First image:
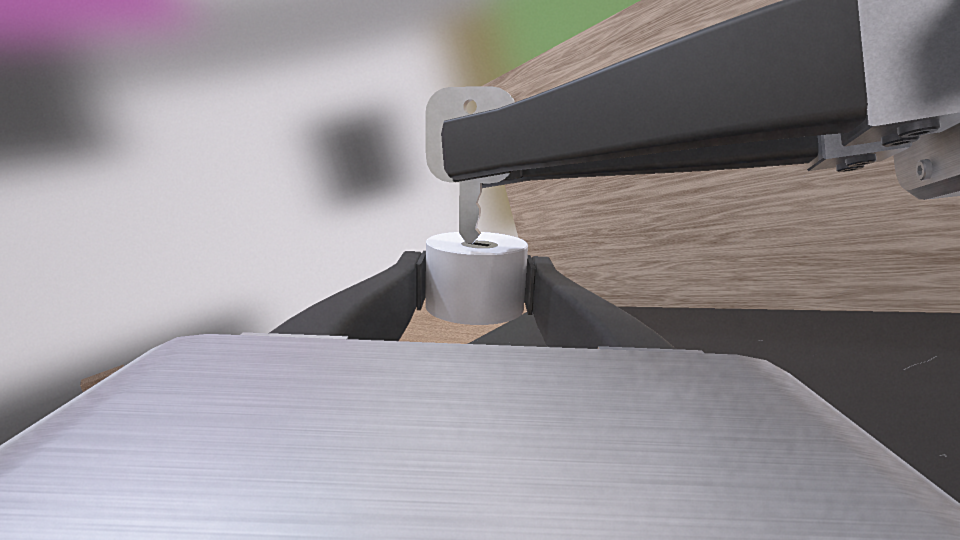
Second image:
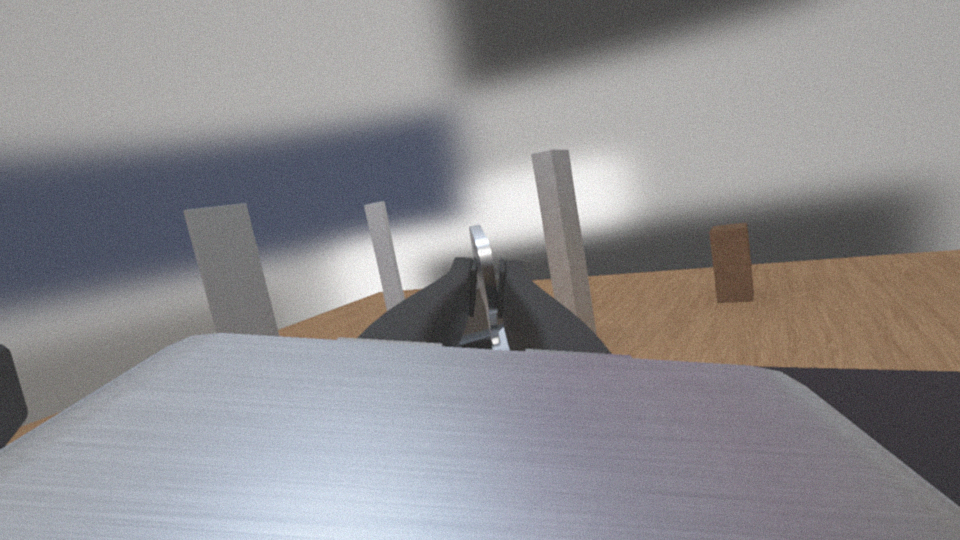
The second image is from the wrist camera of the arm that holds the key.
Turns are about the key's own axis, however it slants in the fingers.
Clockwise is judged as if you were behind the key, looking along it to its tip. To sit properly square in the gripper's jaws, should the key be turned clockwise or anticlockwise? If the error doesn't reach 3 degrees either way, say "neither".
Clockwise
